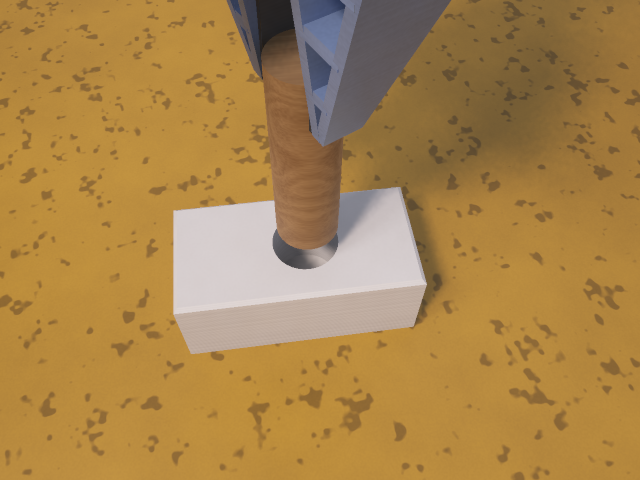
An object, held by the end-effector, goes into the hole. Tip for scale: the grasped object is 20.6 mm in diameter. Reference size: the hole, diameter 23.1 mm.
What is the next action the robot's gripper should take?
It's lined up and straight, so guide it straight in.
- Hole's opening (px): [305, 241]
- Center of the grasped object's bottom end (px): [307, 223]
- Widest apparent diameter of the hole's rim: 66 px
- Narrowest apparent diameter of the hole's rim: 55 px
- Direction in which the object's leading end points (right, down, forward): [-0.01, 0.55, 0.83]
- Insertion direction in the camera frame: [-0.01, 0.56, 0.83]
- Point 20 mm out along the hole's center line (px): [304, 206]
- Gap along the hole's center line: 11 mm
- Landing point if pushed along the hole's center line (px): [307, 241]
